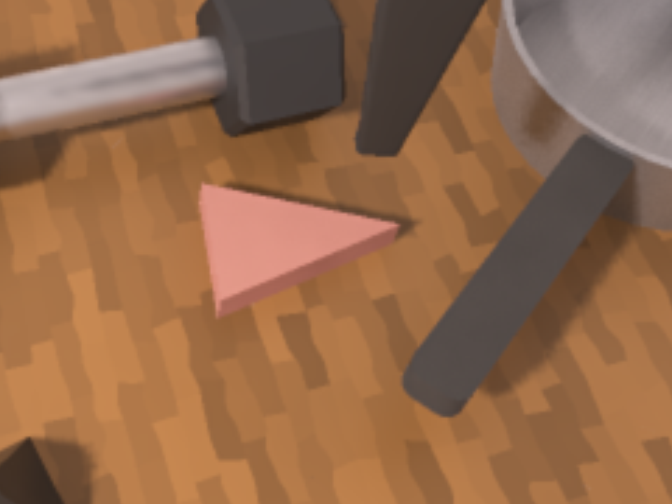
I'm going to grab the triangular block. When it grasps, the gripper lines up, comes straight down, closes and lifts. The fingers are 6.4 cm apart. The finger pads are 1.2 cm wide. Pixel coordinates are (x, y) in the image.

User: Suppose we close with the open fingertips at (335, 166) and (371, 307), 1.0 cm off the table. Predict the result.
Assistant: It's held firmly, and lifts cleanly.
